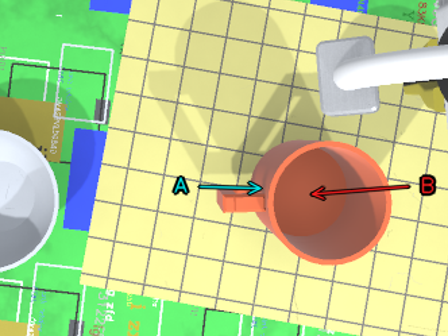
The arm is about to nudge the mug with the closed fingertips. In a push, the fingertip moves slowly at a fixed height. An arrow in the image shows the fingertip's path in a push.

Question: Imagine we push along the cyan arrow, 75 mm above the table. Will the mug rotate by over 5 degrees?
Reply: No.
